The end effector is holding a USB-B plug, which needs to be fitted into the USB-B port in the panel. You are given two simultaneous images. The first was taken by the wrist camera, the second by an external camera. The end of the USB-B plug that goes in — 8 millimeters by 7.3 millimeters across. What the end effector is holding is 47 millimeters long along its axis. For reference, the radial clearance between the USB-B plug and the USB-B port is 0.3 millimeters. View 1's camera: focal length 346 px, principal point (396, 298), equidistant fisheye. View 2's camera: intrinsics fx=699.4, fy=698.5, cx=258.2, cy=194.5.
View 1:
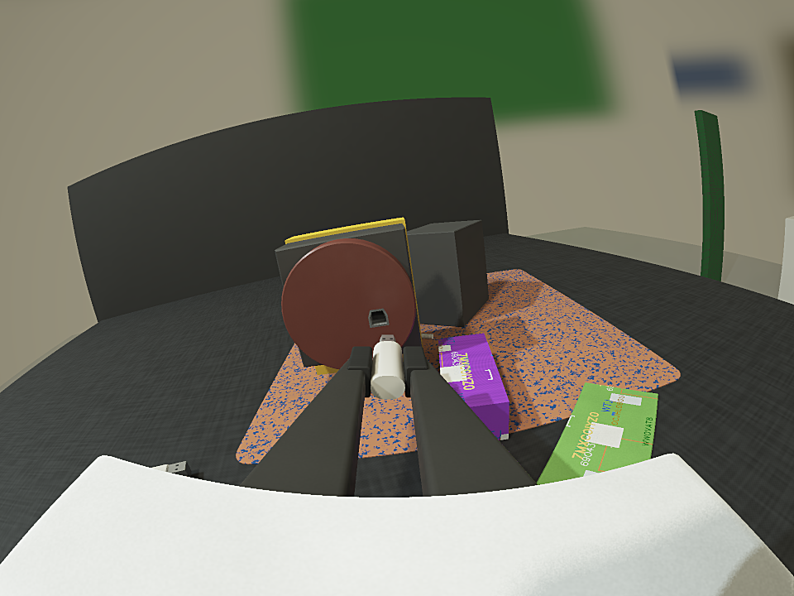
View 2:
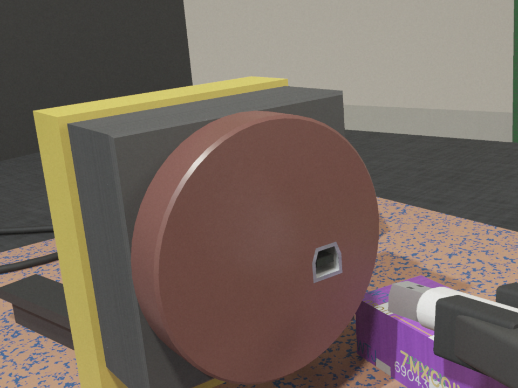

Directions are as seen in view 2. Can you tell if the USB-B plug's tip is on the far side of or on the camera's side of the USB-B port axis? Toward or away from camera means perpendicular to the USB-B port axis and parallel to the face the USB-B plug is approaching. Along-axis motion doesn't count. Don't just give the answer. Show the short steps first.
View 2: tip at (398, 295), USB-B port at (327, 261)
View 1: tip at (387, 341), USB-B port at (378, 317)
Let g be the gap along the axis, d the offset away from view 2's camera, and s the offset downward in view 2
s ≈ 1.4 mm
In view 2 it looks 20.9 mm out along the axis: 0.69 g + 0.73 d = 20.9
In view 1 it looks 5.2 mm across the axis (right is positive): 0.94 d - 0.34 s = 5.2
Solving: g = 23.9 mm, d = 6.0 mm
Answer: Far side
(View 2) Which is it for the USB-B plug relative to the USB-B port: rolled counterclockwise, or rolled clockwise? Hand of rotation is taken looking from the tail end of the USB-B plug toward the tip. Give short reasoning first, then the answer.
Across its tip, its midline runs from (398, 308) to (399, 282)
Matched to the USB-B port, that would run from (399, 308) to (397, 282)
So it's rolled about 9° clockwise
Answer: Clockwise
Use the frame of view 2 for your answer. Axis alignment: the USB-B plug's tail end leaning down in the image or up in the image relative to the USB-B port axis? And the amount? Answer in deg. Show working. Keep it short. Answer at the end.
Tip at (398, 295)
10 mm back along its center line: (427, 304)
If it were straight, that would be at (427, 306)
The difference has a component of 1.8 px up in the image
At about 3.93 px/mm, that's 1.8 / 3.93 = 0.5 mm
Its tail end leans asin(0.5 / 10) = 3° that way, so its tip points down in the image
Answer: Up, 3°
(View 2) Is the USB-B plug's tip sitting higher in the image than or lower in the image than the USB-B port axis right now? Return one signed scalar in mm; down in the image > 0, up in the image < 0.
1.4
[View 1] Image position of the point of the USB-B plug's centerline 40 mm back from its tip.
(387, 378)
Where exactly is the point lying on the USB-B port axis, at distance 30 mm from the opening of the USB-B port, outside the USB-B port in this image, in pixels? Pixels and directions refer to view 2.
(403, 291)
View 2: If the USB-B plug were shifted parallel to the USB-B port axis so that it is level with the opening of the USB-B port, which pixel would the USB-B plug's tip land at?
(339, 271)
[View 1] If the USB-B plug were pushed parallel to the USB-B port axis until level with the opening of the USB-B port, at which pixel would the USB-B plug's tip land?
(387, 324)
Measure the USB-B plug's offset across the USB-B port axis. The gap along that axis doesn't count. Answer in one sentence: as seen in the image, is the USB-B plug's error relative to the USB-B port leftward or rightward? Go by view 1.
Its error is rightward.
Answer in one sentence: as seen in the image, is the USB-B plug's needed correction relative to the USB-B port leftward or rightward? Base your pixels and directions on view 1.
Its needed correction is leftward.
